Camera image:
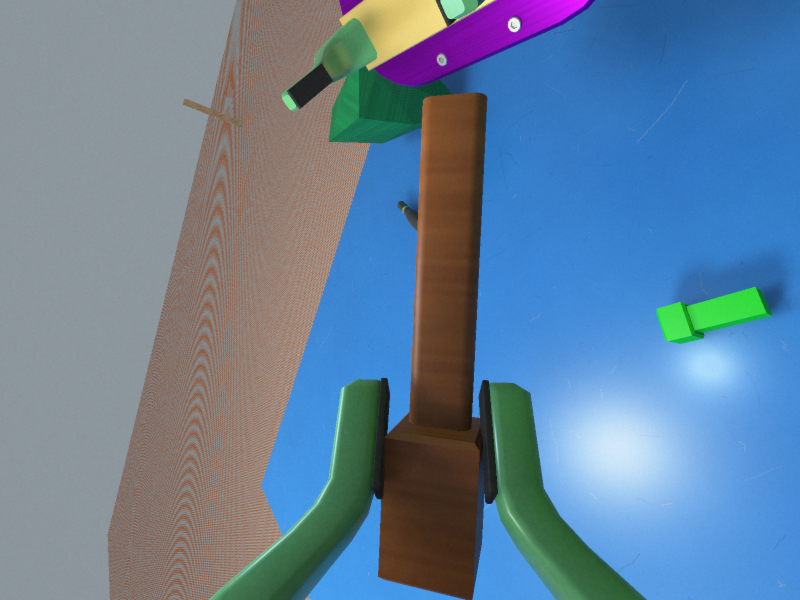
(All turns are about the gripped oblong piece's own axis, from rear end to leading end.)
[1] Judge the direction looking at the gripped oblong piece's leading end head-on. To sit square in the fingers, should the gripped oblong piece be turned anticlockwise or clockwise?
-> anticlockwise
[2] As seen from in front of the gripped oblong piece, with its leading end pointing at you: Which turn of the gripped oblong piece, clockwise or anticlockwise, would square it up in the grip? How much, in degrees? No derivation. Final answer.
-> anticlockwise, 12.3 deg
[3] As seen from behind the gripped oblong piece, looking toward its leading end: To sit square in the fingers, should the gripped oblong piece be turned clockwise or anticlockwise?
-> clockwise
